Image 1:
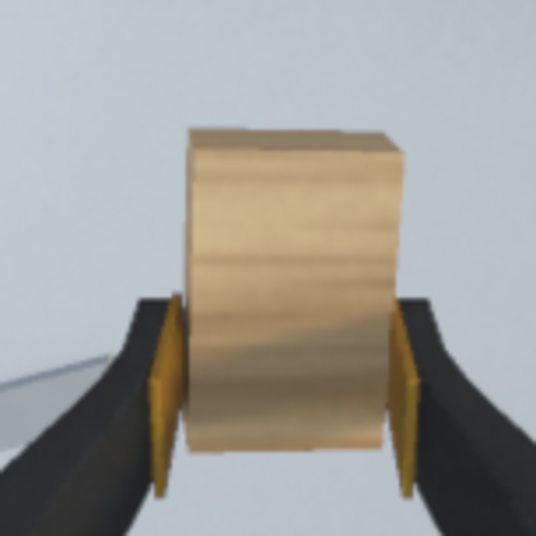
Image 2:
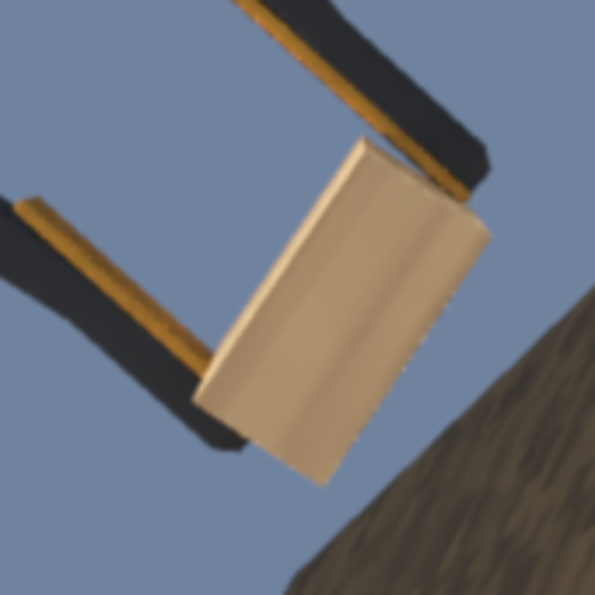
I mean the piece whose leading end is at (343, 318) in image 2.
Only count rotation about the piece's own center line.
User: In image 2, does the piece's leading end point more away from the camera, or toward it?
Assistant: Toward
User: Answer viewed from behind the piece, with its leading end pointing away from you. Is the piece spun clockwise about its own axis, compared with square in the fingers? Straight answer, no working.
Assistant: Yes
